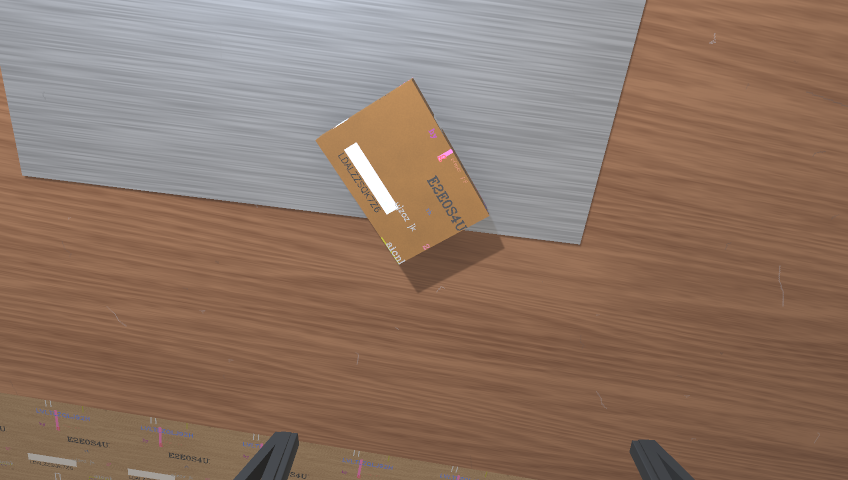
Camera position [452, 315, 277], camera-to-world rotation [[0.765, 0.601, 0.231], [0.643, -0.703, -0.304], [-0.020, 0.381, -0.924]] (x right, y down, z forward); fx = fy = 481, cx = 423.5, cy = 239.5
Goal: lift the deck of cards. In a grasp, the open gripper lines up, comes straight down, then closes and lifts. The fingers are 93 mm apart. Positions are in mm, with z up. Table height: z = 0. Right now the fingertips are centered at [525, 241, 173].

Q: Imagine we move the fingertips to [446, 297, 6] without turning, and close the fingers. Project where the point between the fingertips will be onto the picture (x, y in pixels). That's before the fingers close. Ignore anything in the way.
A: [404, 62]

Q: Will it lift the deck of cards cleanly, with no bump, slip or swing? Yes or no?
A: No
